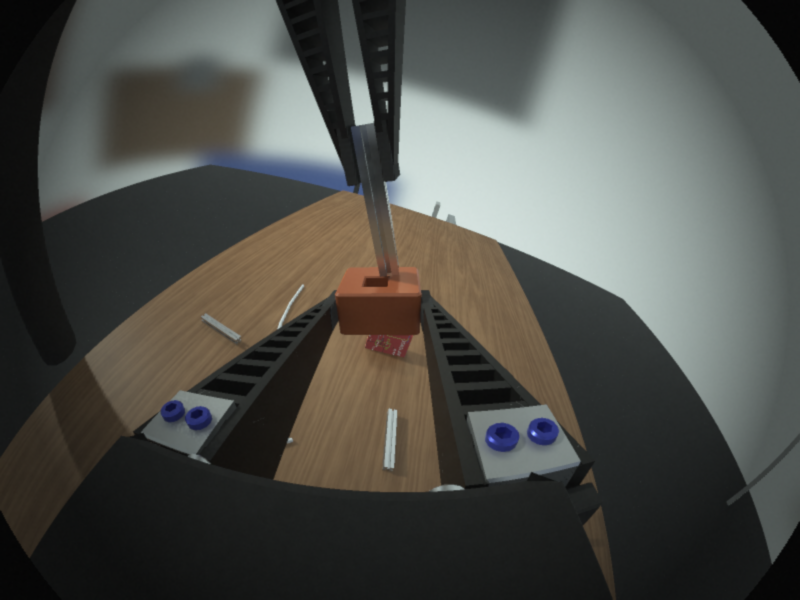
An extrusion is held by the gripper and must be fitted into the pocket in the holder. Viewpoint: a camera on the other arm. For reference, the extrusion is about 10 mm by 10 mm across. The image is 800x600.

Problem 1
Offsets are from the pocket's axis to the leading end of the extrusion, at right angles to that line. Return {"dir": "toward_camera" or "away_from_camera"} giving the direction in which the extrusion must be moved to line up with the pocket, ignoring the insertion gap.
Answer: {"dir": "toward_camera"}

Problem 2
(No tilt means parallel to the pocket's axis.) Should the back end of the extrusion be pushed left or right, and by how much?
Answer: Right, 8°

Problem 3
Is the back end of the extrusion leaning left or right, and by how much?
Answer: Left, 8°

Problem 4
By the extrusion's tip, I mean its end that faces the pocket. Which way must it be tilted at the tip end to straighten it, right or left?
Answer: left

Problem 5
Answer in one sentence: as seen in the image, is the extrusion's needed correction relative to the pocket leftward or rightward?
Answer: Its needed correction is leftward.

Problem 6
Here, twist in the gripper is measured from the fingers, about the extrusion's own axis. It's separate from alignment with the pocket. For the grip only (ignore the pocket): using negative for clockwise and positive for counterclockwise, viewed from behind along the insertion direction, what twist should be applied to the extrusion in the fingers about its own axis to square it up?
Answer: -11°

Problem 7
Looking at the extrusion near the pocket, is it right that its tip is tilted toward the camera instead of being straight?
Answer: No
